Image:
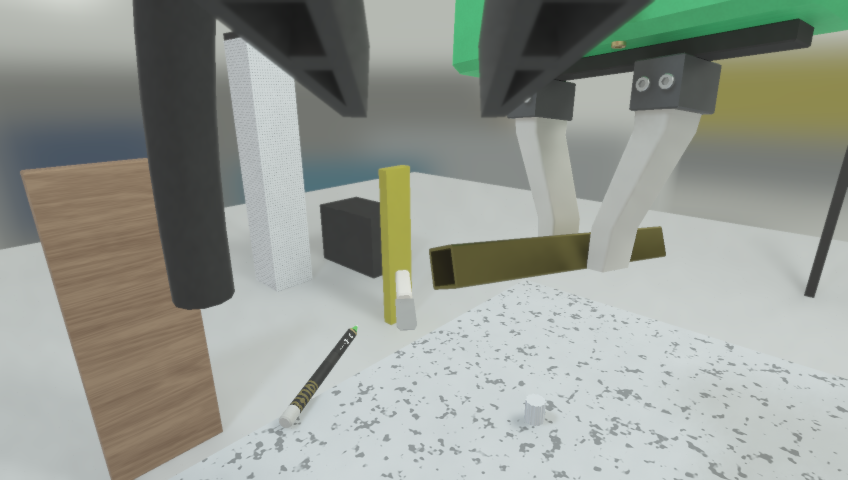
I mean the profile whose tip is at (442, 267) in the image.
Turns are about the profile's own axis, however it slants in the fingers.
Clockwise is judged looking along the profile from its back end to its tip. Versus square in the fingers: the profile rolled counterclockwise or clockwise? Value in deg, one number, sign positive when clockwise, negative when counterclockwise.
17.3
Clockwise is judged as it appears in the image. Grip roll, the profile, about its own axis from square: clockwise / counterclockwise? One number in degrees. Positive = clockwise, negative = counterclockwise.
-17.3
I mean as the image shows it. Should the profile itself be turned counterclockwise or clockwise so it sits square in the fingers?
Clockwise
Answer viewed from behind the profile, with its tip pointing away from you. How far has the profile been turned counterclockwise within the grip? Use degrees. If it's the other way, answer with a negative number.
-17.3
